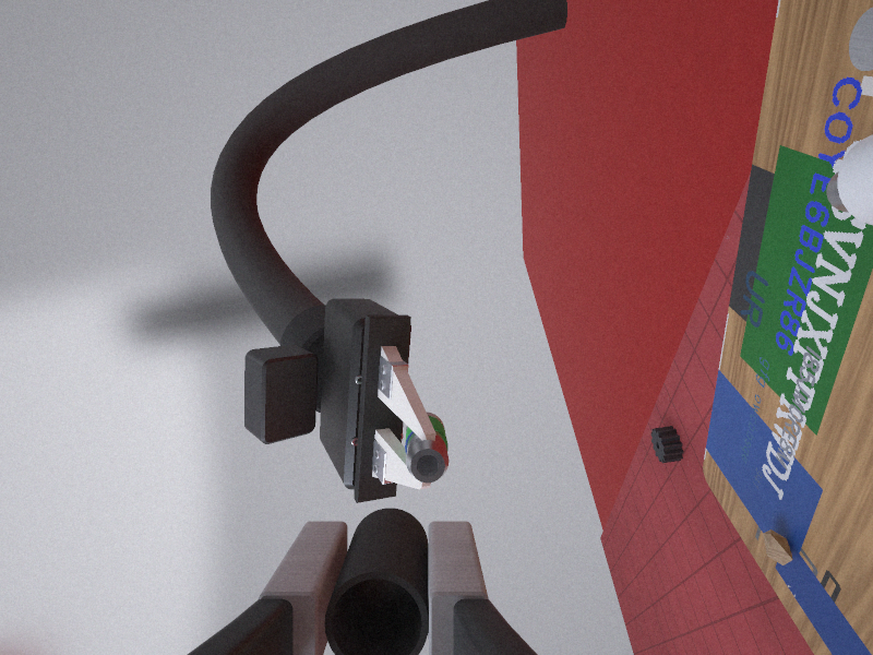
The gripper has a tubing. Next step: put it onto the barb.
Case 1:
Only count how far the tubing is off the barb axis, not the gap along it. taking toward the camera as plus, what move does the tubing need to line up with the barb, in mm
+3.7 mm
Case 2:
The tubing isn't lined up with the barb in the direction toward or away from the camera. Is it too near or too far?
Too far
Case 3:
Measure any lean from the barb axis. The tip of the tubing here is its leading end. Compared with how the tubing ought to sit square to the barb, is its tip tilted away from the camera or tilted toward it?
Away from the camera
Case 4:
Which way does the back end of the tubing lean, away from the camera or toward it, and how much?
Toward the camera, 1.9 degrees.
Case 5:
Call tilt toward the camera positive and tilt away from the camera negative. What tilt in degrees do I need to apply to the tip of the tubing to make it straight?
+1.9°
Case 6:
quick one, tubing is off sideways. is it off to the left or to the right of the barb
to the left
